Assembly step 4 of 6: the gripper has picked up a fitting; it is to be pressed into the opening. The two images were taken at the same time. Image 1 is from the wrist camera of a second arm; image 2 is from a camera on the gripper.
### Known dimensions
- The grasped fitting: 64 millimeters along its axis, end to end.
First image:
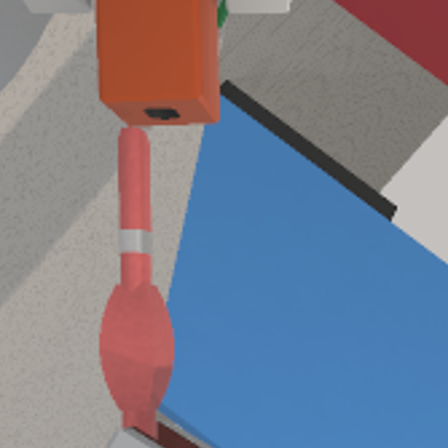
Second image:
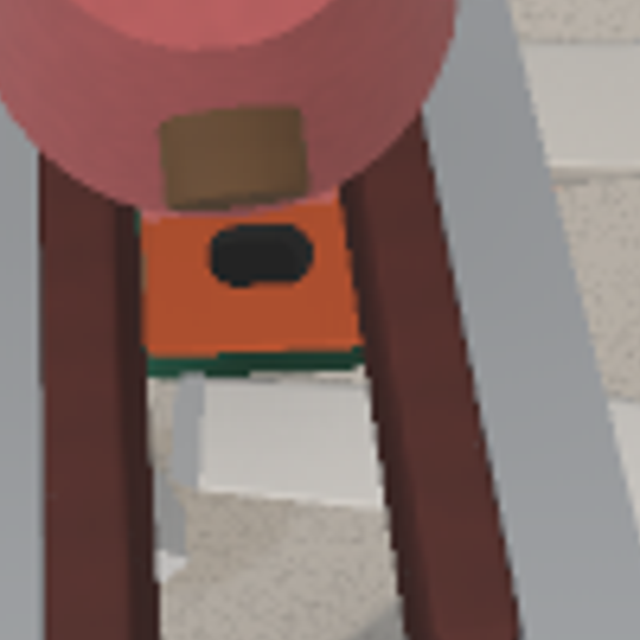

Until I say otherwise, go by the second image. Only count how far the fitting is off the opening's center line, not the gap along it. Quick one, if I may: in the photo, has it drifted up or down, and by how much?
Up, 3.2 mm
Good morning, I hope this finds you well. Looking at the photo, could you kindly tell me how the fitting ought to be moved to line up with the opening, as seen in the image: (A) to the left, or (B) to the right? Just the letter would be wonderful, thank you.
B
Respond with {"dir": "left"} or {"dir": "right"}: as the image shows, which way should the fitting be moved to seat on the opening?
{"dir": "right"}
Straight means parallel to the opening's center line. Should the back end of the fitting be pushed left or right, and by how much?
Right, 2°
